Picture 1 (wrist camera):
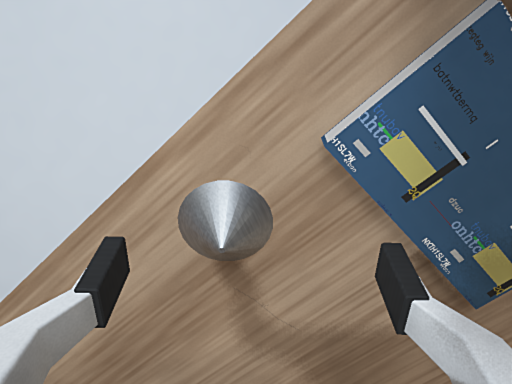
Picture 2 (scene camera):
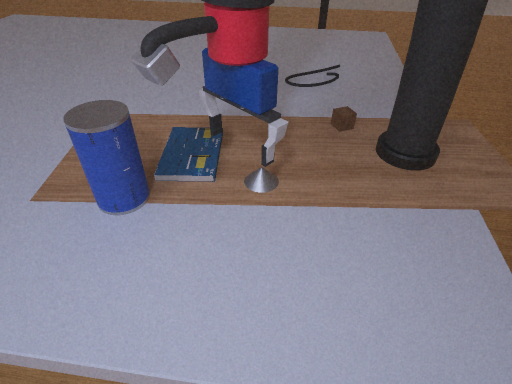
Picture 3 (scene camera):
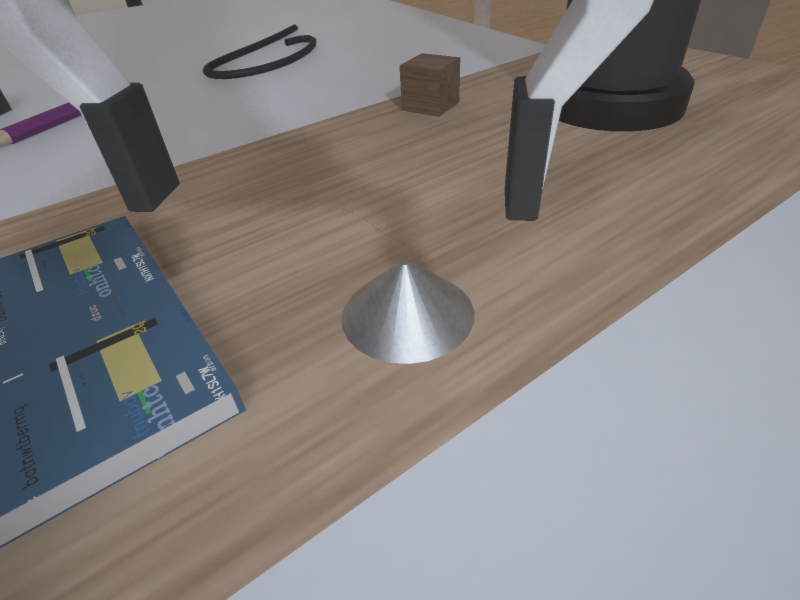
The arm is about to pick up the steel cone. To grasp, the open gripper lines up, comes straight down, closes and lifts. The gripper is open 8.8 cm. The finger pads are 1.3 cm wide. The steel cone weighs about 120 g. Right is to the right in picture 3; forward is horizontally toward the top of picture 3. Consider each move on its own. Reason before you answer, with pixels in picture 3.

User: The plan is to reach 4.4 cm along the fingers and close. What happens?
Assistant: Open fingertips: (217, 318) and (492, 333)
Their height above the table: 1.6 cm
Way in: clear.
Between the pads: nothing. They close 1.0 cm to the side of it.
Answer: The fingers miss it, and close on air.

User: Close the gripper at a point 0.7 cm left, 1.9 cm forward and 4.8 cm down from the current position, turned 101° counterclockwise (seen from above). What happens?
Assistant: Open fingertips: (338, 229) and (329, 399)
Their height above the table: 1.2 cm
Way in: clear.
Between the pads: nothing. They close 0.6 cm to the side of it.
Answer: The fingers miss it, and close on air.
